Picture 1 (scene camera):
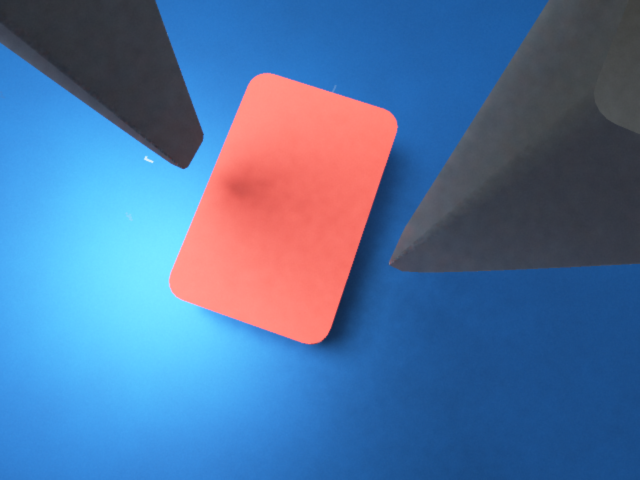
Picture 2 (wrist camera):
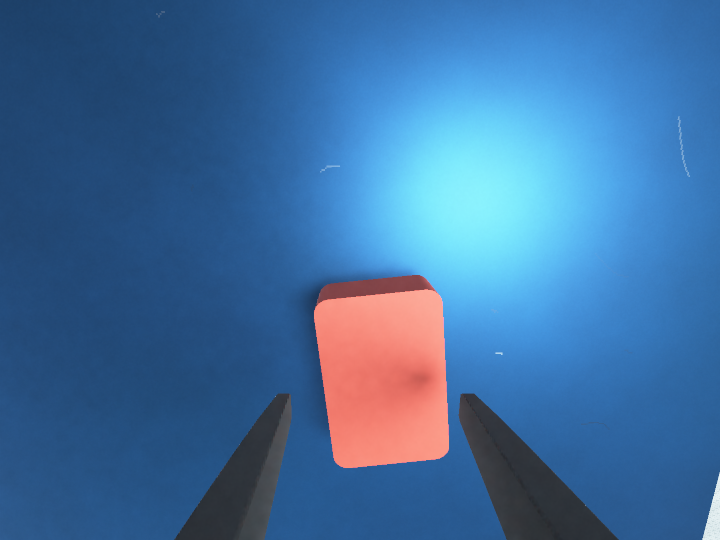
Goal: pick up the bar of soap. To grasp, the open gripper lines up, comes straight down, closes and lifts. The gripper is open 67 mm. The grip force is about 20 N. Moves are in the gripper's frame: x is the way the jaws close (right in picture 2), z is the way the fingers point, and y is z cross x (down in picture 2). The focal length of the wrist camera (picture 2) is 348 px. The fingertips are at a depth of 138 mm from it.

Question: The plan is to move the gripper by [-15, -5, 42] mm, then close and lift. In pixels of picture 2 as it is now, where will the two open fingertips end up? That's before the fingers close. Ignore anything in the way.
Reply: [274, 347] and [406, 347]

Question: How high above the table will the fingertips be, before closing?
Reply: 5 mm

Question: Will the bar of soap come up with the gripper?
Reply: No.

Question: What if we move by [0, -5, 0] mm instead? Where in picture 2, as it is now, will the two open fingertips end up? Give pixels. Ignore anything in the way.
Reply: [290, 394] and [460, 394]

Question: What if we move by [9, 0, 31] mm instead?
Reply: [321, 366] and [459, 366]

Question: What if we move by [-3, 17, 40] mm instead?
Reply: [299, 388] and [428, 387]

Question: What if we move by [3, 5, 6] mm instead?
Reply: [301, 407] and [461, 406]
